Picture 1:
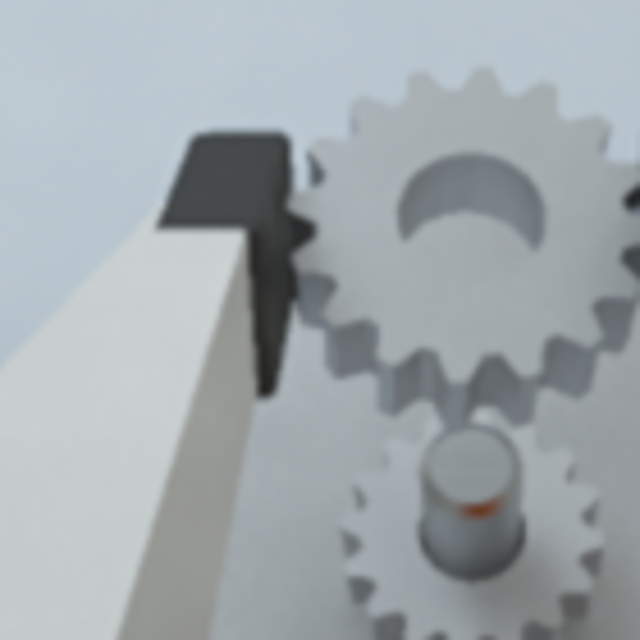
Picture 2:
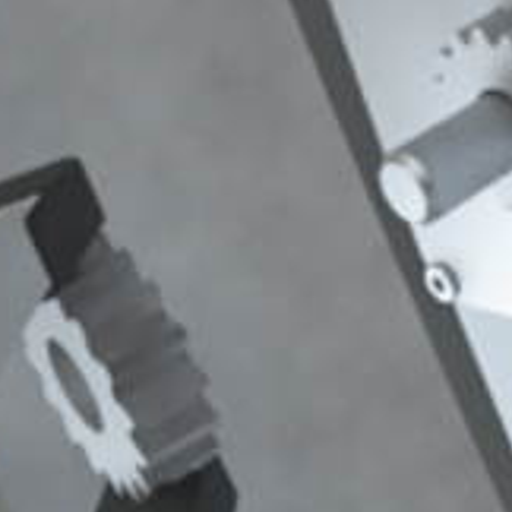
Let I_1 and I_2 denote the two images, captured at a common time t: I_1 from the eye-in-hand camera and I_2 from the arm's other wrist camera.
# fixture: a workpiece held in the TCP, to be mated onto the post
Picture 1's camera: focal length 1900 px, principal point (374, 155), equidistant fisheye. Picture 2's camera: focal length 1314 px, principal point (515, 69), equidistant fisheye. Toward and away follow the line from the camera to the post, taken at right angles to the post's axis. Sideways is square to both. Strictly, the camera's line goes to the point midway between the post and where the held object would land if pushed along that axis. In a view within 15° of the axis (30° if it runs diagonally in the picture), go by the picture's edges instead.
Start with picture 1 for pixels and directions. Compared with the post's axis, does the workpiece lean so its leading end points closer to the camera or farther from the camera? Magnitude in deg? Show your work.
Leading end at (467, 274)
10 mm back along its center line: (472, 211)
If it were straight, that would be at (465, 212)
The difference has a component of 0.4 px farther from the camera
At about 11.25 px/mm, that's 0.4 / 11.25 = 0.0 mm
Its back end leans asin(0.0 / 10) = 0° that way
So: 0°
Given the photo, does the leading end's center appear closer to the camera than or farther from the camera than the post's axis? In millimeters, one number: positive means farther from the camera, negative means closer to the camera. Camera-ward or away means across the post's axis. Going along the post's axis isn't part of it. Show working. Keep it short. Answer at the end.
Picture 1: leading end at (467, 274), post at (471, 466)
Picture 2: leading end at (145, 347), post at (402, 192)
Let g be the gap along the axis, d the offset away from picture 1's camera, and s the offset to the right in picture 1
s ≈ 0.0 mm
In picture 1 it looks 15.5 mm out along the axis: 0.39 g + 0.92 d = 15.5
In picture 2 it looks 33.1 mm out along the axis: 0.86 g + 0.47 d - 0.17 s = 33.1
Solving: g = 38.1 mm, d = 0.7 mm
So: 0.7
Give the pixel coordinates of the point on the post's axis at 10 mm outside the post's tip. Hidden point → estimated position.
(470, 425)
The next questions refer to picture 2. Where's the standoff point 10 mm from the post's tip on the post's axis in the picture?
(340, 231)
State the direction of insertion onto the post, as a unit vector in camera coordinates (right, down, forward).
[0.69, -0.40, 0.60]
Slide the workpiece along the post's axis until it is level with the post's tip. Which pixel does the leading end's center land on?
(398, 192)
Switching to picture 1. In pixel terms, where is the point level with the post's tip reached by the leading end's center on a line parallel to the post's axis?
(470, 456)
